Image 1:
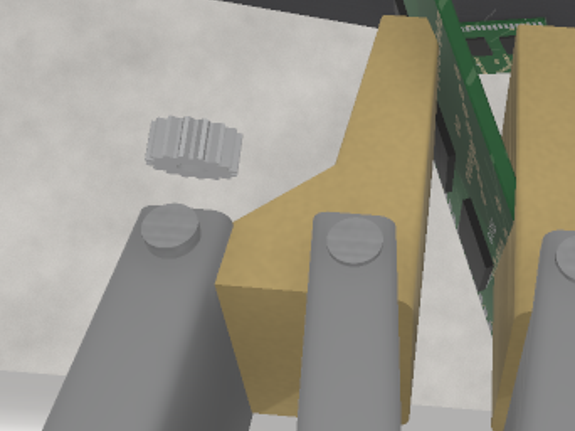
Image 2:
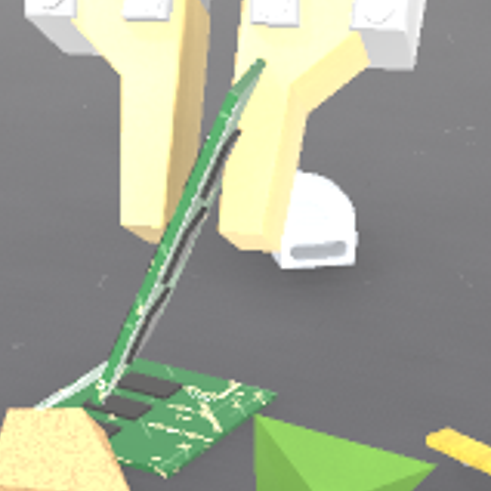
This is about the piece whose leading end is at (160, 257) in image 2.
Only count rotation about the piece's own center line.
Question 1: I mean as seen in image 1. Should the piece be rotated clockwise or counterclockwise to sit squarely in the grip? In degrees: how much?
Clockwise, 22 deg

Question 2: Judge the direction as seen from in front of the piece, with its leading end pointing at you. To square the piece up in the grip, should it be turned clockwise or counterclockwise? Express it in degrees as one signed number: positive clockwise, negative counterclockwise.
-22
